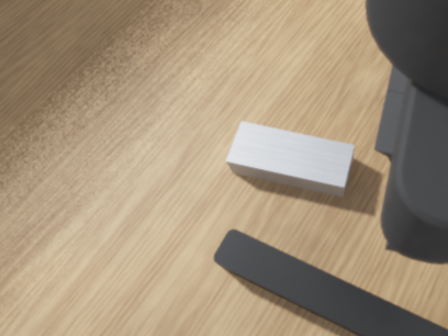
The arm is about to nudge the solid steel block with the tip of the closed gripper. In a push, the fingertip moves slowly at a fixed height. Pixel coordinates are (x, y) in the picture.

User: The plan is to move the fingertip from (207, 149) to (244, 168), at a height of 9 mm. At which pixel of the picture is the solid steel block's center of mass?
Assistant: (292, 159)

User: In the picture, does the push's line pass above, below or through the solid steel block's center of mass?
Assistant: Below it

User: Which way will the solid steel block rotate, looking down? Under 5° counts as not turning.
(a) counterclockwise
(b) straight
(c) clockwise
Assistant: a
